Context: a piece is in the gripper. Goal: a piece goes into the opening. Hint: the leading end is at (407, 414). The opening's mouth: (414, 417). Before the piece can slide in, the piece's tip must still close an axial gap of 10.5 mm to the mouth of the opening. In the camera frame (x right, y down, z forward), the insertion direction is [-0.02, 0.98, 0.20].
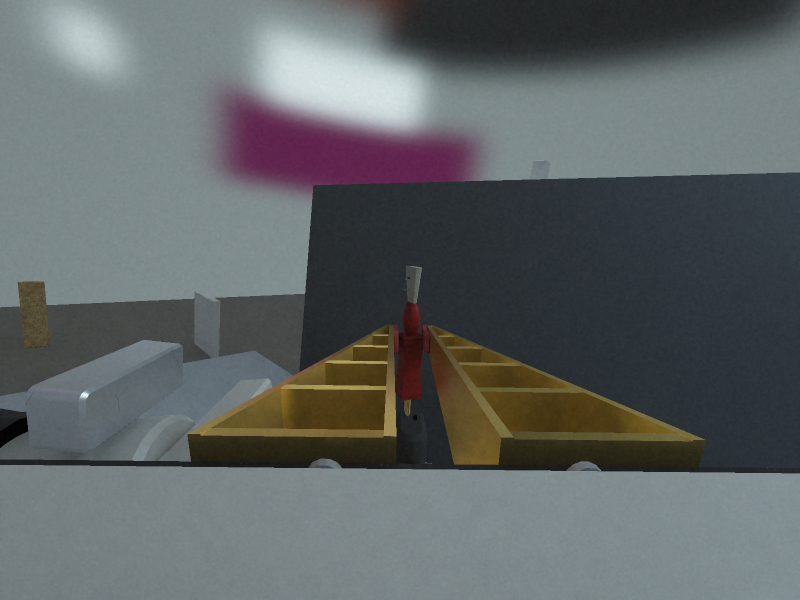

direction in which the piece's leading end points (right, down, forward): [-0.03, 0.98, 0.17]
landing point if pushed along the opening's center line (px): (406, 434)
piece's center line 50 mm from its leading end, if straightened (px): (410, 309)
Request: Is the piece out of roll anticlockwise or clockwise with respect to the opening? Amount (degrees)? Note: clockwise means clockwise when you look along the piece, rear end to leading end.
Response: Hard to tell from this view: probably between 15° clockwise and 31° anticlockwise. I'd look again from closer, or from another side.
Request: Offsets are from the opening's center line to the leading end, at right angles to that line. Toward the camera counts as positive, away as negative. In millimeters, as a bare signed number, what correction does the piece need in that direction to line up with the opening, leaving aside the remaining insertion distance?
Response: -15
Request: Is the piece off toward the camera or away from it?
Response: toward
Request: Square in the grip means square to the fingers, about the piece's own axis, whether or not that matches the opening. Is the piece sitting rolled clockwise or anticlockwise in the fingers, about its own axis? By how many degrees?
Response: Can't tell exactly from this view: somewhere between 8° anticlockwise and 54° anticlockwise. A closer look or another angle would help.
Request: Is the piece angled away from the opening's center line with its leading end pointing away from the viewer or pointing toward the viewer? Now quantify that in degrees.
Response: toward, 1°
